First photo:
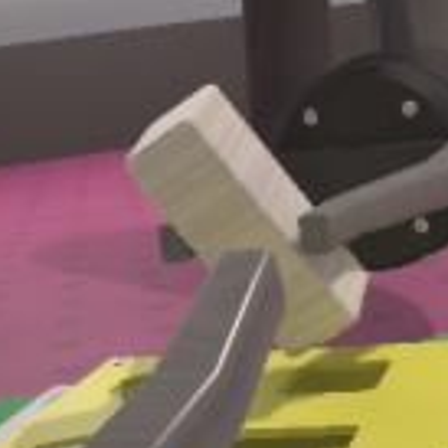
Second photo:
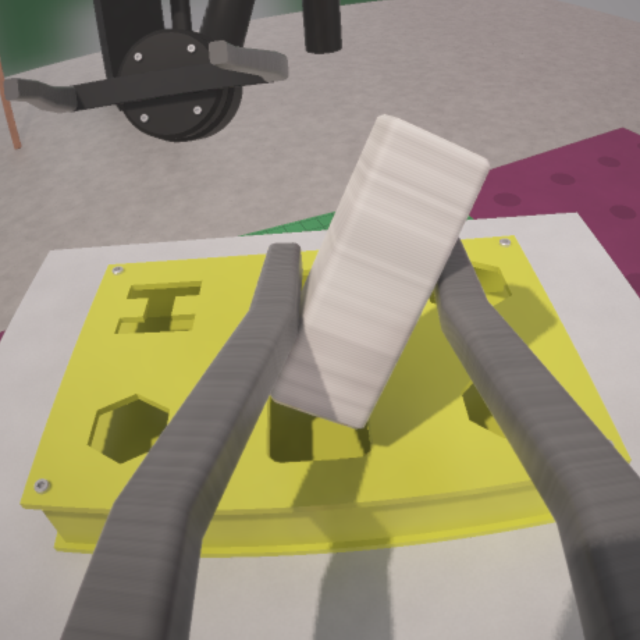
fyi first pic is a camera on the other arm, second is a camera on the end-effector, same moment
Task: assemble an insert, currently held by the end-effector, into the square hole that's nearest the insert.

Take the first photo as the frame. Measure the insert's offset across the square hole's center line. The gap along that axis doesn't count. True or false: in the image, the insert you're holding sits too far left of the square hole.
False

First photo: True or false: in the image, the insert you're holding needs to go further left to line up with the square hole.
True

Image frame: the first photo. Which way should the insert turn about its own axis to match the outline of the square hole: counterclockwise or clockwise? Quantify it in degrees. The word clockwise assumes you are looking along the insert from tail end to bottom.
counterclockwise, 3.7 degrees

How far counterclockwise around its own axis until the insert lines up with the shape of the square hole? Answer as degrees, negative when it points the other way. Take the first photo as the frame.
+3.7

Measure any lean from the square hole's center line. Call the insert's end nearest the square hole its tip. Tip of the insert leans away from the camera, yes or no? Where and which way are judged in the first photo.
Yes

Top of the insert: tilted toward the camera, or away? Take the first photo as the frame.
Toward

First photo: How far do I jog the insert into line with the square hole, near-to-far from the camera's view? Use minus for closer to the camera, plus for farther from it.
-3.9 mm

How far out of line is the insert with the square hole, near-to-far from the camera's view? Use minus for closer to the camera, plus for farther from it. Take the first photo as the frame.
+3.9 mm
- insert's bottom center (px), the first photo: [331, 318]
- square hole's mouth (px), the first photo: [335, 376]
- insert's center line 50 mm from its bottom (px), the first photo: [208, 172]
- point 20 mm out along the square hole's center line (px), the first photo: [325, 301]
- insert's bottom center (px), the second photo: [314, 394]
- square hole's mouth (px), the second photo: [318, 419]
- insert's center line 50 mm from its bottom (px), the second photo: [402, 203]
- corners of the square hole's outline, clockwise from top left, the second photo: [270, 387], [362, 381], [372, 454], [268, 462]
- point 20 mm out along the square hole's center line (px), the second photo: [311, 366]
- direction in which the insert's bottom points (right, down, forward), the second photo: [-0.40, 0.90, 0.18]
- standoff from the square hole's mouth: 14.4 mm
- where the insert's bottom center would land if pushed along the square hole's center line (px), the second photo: [319, 431]
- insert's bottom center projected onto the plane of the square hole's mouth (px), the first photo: [338, 371]

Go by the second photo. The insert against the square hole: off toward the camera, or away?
toward the camera

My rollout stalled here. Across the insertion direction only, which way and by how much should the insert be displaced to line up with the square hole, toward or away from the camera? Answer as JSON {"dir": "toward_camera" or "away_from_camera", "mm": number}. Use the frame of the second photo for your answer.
{"dir": "away_from_camera", "mm": 4.0}
